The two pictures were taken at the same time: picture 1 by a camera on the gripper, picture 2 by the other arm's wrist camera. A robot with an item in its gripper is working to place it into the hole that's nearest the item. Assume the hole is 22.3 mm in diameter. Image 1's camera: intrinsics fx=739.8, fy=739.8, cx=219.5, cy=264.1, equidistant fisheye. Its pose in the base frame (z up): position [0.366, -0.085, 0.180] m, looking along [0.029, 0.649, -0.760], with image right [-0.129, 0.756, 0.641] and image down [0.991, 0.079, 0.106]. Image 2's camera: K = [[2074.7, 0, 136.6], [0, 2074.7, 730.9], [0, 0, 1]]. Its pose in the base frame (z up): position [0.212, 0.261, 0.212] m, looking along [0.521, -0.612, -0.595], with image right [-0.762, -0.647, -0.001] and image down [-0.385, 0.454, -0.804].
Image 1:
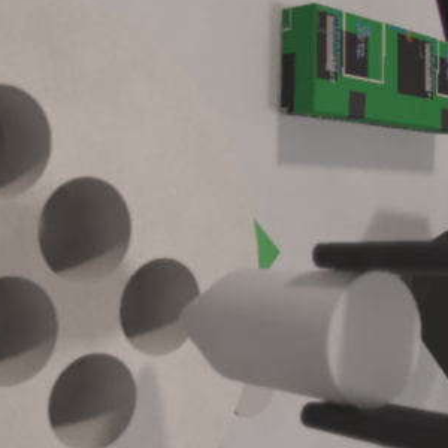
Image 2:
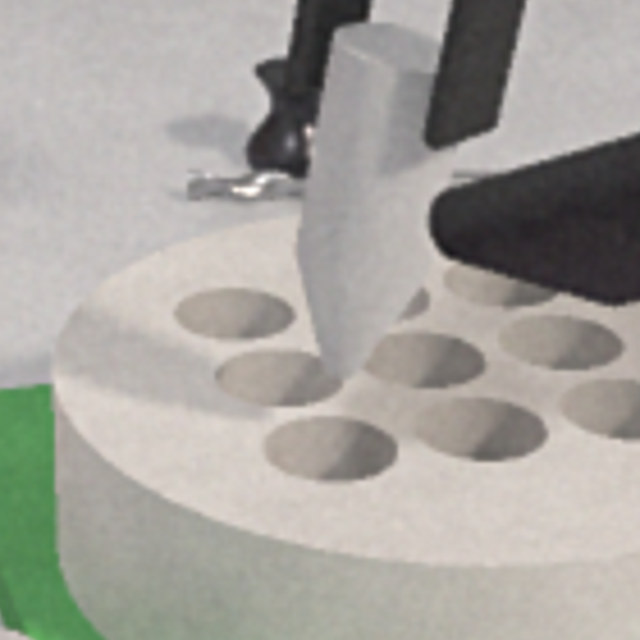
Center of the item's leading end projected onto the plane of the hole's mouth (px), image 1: x=154, y=309
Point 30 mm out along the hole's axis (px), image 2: x=340, y=276
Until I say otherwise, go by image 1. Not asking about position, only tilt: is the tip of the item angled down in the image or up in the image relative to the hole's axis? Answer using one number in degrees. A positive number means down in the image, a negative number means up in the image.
4
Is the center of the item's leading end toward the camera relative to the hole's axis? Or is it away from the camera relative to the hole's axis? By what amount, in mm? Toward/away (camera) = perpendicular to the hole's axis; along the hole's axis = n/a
Toward, 1.9 mm
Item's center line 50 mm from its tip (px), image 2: x=402, y=61
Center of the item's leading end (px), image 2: x=339, y=371
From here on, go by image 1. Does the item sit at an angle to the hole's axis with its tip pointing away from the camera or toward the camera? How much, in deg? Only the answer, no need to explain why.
Away, 6°
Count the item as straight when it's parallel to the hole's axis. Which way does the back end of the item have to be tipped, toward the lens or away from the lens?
Away from the lens
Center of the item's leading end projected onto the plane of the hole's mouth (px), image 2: x=335, y=443
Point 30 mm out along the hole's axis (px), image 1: x=252, y=330
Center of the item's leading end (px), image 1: x=189, y=318
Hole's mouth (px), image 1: x=161, y=307
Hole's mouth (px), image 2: x=330, y=448
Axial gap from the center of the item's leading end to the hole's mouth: 12.9 mm
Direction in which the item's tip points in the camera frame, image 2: [-0.13, 0.80, 0.58]
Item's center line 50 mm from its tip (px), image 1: x=367, y=339
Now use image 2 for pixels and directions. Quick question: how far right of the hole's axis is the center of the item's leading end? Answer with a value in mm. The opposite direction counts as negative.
0.7
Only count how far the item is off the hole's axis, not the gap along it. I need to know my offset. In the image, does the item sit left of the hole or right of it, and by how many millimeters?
Right of it, 0.7 mm
